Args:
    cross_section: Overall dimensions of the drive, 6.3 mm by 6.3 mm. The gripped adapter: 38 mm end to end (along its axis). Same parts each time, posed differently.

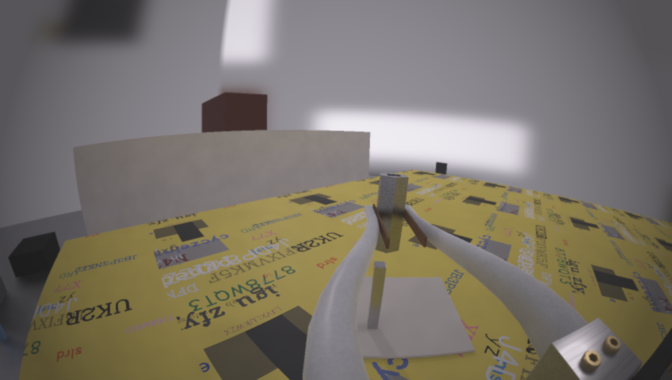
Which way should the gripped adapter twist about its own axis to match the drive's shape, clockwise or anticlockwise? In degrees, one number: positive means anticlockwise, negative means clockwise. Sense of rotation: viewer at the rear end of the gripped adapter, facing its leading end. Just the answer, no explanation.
0

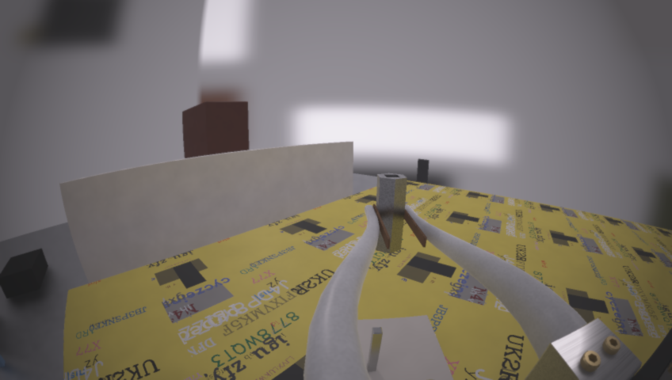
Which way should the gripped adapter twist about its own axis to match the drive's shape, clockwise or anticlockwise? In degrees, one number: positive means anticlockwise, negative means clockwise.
0

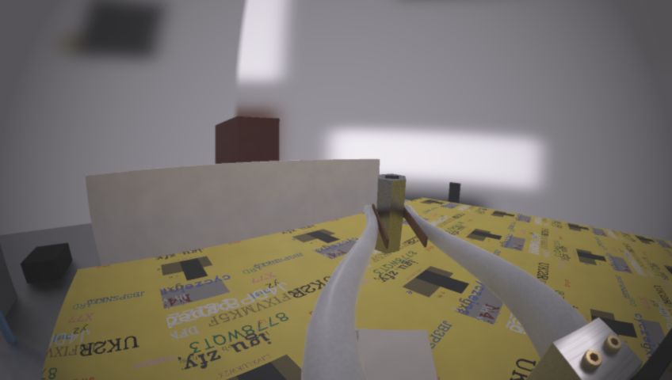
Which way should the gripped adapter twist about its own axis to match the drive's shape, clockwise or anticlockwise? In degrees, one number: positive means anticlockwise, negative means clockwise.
3

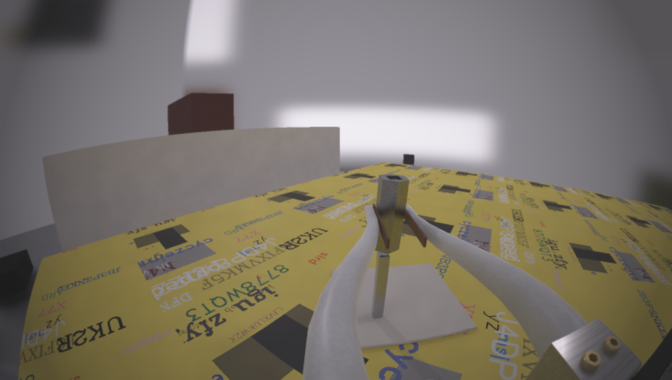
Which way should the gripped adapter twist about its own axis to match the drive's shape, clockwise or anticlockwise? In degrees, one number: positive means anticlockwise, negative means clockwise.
-1
